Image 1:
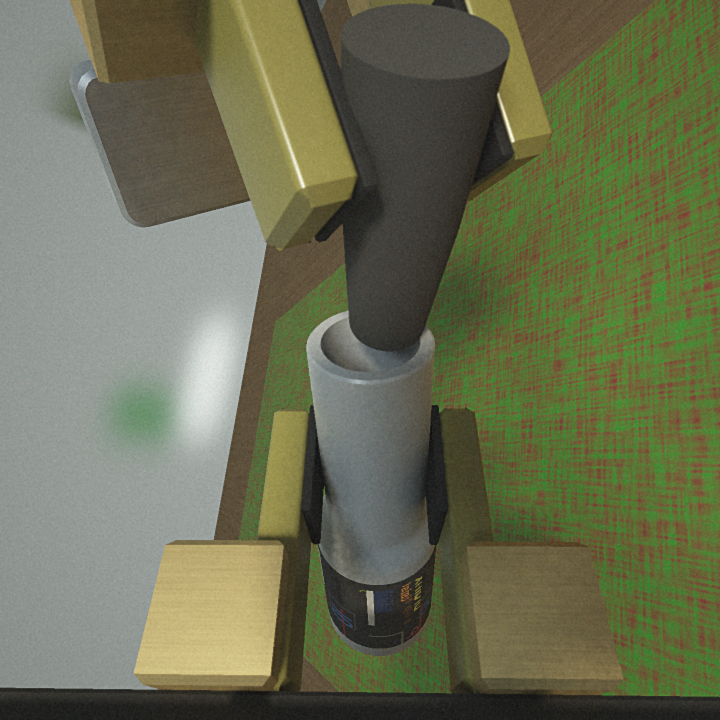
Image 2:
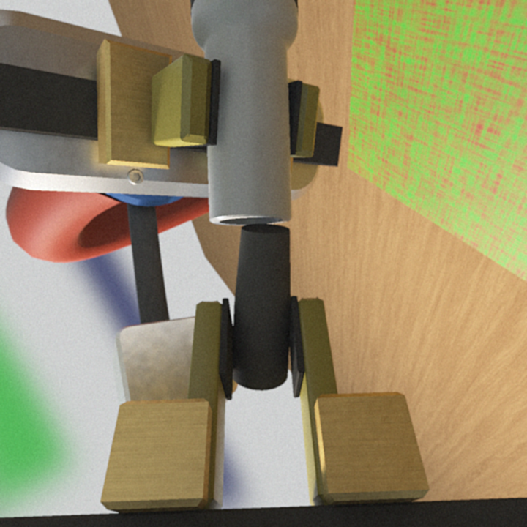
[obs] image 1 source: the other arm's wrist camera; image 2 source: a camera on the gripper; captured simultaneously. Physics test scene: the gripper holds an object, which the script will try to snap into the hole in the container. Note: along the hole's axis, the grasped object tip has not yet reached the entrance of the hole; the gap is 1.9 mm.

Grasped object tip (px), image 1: [386, 321]
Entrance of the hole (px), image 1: [370, 340]
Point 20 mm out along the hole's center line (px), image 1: [366, 213]
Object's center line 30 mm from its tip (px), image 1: [411, 138]
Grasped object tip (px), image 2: [265, 228]
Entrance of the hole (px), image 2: [251, 221]
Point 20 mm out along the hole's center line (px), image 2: [253, 304]
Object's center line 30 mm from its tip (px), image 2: [261, 341]
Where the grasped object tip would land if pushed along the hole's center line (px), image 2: [265, 220]
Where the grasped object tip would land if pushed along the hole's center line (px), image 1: [386, 331]

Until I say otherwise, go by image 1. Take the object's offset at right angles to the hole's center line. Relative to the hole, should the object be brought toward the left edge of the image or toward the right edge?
It should be brought toward the left edge.

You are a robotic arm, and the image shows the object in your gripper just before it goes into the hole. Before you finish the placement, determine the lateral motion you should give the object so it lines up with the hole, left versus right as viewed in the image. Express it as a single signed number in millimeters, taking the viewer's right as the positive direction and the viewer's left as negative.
-2.6 mm

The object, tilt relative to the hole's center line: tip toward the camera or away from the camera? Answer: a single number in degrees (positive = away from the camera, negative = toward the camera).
+16.5

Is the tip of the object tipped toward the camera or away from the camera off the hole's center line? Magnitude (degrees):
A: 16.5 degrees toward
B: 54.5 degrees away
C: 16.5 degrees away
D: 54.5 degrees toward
C

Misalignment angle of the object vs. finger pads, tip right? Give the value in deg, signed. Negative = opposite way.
+3.6

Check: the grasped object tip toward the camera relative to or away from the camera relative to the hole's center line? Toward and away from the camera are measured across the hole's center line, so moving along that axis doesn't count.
Away

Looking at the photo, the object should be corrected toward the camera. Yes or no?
Yes

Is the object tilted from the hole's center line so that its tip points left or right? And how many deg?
Left, 5.1 degrees

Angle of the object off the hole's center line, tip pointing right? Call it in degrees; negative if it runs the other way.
-5.1

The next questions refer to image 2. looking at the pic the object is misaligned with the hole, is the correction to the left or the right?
to the left

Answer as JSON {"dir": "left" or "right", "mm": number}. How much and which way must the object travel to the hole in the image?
{"dir": "left", "mm": 3.4}
